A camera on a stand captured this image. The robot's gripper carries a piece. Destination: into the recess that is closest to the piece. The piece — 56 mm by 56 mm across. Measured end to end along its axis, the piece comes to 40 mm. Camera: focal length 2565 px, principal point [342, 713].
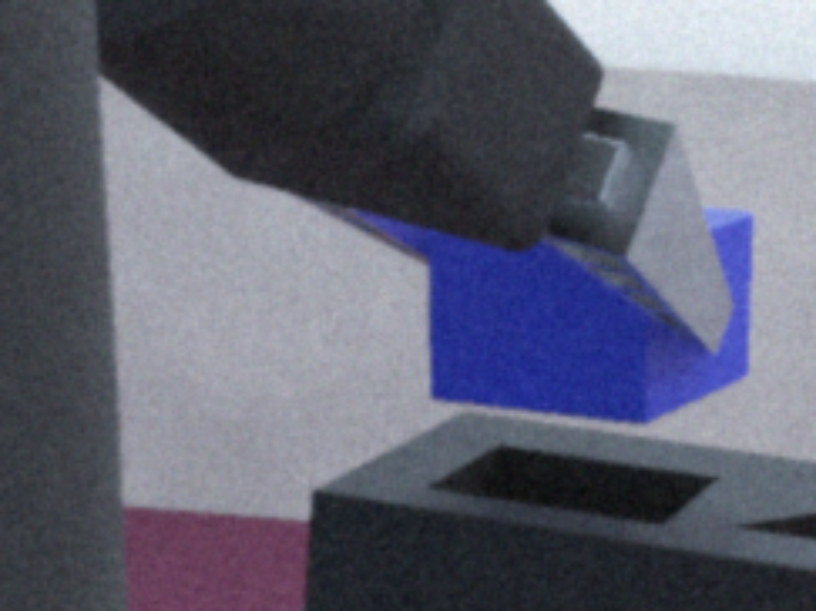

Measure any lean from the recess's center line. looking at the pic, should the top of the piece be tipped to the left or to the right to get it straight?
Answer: right

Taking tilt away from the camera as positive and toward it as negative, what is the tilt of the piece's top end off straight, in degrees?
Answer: -2°

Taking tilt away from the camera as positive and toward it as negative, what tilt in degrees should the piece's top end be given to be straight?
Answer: +2°

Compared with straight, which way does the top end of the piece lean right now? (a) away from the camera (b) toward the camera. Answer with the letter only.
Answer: b
